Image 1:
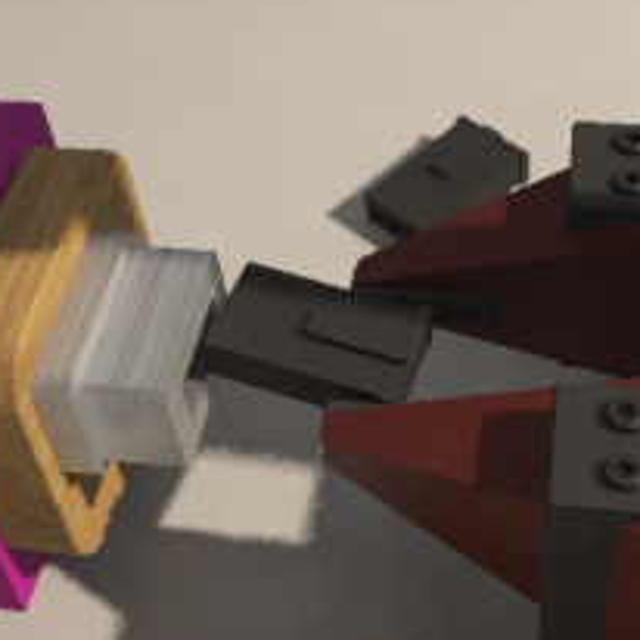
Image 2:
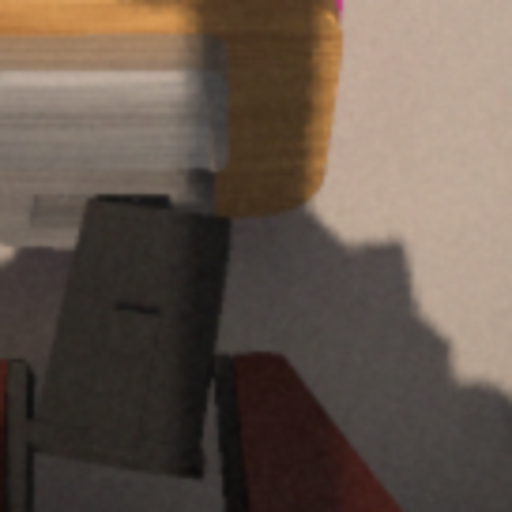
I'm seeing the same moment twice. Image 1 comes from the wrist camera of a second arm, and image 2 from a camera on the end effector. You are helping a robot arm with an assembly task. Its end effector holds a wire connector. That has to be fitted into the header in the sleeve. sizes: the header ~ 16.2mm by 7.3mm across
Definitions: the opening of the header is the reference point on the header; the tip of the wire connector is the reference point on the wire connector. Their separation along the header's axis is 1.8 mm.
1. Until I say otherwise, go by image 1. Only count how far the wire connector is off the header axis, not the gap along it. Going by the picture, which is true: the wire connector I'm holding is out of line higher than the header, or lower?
higher
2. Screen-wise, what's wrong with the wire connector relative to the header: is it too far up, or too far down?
It's too far up on the screen.
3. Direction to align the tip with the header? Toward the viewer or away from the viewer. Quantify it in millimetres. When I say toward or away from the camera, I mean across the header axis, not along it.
3.7 mm toward
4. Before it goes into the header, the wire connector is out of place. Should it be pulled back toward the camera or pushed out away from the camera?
Pulled back
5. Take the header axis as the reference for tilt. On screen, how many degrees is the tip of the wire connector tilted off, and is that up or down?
11.7°, up
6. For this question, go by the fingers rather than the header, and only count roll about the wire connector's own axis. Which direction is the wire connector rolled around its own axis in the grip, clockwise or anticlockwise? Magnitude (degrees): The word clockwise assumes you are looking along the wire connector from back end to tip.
0.7° anticlockwise
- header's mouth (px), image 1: [202, 357]
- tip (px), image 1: [226, 315]
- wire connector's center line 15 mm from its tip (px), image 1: [325, 344]
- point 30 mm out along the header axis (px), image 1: [417, 374]
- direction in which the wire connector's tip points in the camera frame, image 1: [-0.94, -0.25, 0.22]
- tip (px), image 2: [160, 220]
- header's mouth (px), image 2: [98, 211]
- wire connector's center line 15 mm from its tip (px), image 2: [136, 346]
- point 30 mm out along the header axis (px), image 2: [88, 465]
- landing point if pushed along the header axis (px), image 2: [160, 206]
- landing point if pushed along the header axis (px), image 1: [214, 314]
